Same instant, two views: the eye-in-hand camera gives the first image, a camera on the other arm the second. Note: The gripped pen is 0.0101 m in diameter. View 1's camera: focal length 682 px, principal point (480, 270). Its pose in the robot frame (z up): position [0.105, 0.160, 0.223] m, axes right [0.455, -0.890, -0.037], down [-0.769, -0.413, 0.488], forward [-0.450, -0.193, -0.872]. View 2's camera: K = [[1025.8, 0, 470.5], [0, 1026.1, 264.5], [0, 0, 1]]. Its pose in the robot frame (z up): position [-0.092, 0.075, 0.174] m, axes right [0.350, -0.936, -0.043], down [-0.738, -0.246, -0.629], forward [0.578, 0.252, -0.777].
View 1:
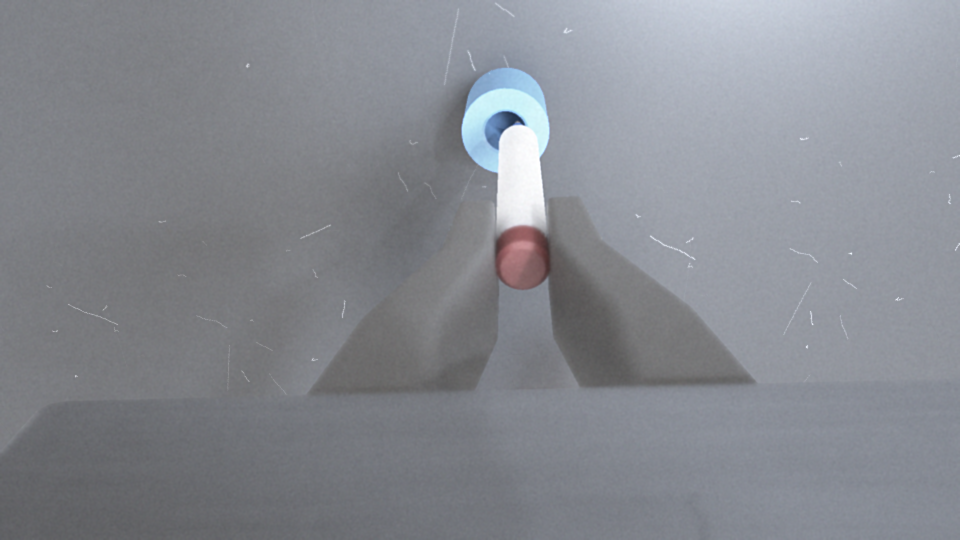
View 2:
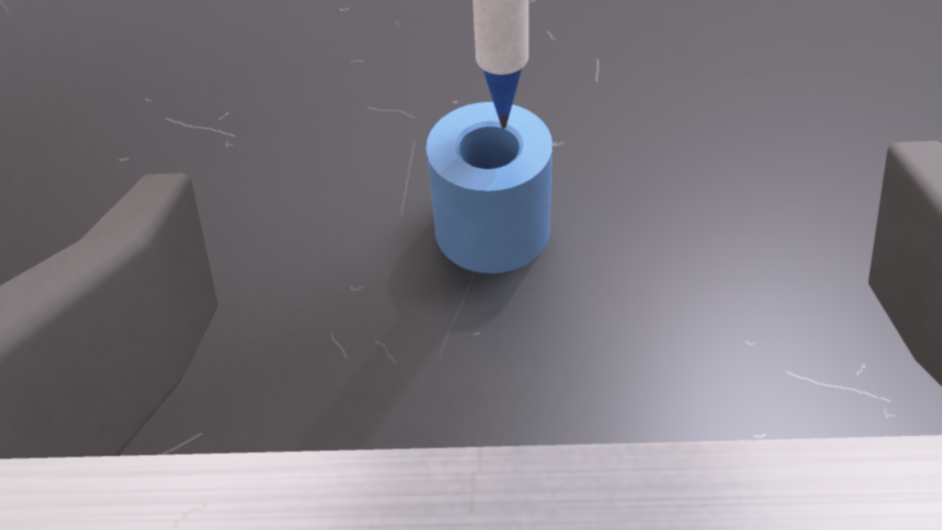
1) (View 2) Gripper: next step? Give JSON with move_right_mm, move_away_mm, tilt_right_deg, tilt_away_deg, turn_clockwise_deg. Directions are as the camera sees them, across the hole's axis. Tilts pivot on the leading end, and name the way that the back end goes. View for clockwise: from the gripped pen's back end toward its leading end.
{"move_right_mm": -3.1, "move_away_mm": -3.6, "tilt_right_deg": 0, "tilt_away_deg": 0, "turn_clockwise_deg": 0}
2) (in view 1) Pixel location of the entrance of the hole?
(505, 132)
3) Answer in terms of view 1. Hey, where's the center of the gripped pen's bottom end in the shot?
(517, 123)
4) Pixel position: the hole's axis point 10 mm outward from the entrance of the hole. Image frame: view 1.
(505, 143)
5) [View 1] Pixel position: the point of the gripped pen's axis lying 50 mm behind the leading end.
(519, 188)
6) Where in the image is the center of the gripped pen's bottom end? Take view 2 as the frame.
(503, 126)
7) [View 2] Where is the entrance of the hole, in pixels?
(489, 144)
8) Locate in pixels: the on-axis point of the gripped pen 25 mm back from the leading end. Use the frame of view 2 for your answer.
(501, 28)
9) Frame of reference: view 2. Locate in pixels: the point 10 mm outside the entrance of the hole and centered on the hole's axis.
(487, 108)
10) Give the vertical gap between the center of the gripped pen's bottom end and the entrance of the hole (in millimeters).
1.4 mm
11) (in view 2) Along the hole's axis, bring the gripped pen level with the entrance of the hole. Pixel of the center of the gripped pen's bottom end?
(503, 131)
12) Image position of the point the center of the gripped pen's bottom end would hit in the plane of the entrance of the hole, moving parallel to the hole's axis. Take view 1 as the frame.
(517, 121)
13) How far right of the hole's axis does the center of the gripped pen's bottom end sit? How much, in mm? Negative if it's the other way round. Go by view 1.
3.6
